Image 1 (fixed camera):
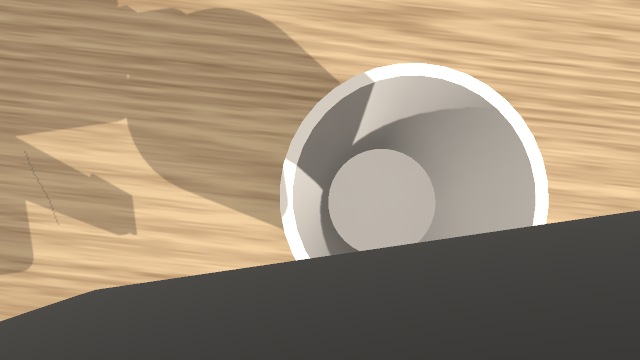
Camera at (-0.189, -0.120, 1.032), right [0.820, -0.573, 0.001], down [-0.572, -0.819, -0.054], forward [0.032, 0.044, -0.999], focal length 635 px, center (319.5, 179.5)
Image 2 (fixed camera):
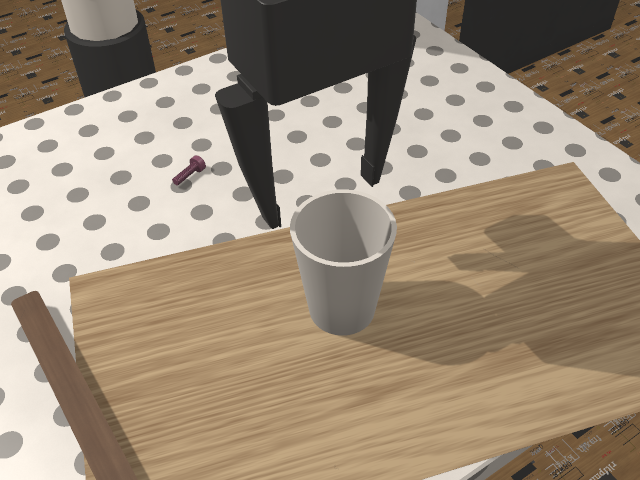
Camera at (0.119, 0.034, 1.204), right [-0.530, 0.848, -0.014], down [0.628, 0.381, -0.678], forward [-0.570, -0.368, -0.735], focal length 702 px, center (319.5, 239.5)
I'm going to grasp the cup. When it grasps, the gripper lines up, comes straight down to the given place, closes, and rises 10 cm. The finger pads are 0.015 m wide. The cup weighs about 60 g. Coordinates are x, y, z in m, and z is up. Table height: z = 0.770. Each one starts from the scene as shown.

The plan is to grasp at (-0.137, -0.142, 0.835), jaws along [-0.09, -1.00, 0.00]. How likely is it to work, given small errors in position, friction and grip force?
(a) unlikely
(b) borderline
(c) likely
b

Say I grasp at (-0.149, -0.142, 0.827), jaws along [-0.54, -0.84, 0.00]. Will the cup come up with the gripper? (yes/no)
yes
